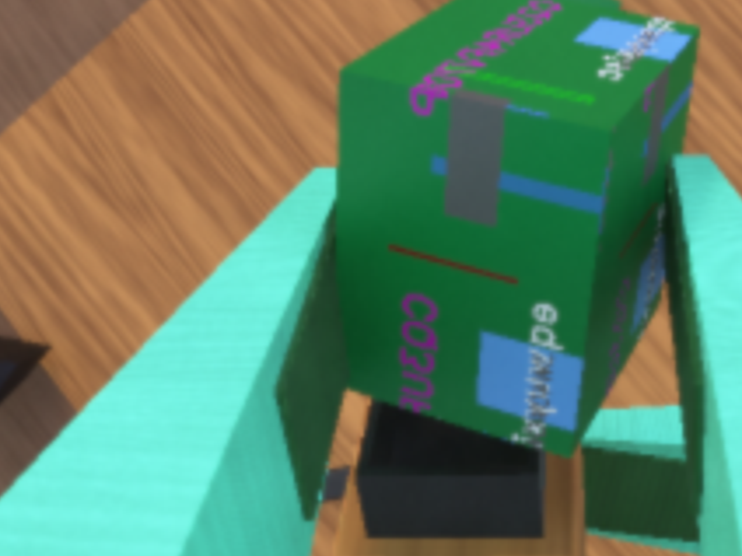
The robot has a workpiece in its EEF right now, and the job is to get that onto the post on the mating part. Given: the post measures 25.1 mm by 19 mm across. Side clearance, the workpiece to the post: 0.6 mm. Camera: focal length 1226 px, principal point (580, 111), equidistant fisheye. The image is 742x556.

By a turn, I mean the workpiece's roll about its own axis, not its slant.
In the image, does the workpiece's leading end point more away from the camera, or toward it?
Away
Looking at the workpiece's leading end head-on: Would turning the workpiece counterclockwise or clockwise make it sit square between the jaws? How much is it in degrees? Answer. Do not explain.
Clockwise, 19°
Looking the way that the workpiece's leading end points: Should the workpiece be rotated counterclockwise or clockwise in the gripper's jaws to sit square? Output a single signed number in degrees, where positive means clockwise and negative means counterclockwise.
-19
